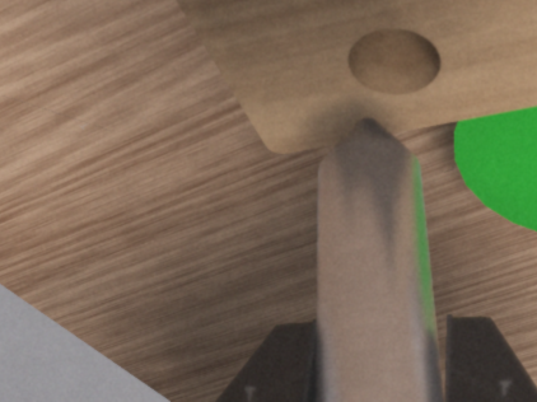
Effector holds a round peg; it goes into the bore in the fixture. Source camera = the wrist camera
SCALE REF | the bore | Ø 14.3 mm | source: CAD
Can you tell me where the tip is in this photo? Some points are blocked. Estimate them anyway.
x=367, y=127

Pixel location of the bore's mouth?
x=394, y=62

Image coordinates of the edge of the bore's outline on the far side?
x=391, y=94

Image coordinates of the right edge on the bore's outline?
x=440, y=65

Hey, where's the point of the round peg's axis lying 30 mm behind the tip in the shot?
x=376, y=321

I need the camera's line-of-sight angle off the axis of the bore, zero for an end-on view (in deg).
45 deg

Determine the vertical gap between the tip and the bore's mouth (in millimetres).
13.3 mm

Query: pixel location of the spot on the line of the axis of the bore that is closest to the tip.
x=390, y=129

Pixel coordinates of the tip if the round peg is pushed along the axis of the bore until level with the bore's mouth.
x=373, y=59

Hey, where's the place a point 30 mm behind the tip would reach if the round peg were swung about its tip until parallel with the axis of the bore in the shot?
x=350, y=325

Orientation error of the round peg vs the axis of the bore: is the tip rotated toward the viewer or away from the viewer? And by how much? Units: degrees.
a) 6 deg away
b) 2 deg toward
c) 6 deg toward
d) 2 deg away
d

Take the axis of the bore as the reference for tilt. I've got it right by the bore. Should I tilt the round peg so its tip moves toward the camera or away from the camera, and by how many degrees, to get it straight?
Tip toward the camera, 2°

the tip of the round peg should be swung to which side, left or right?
right
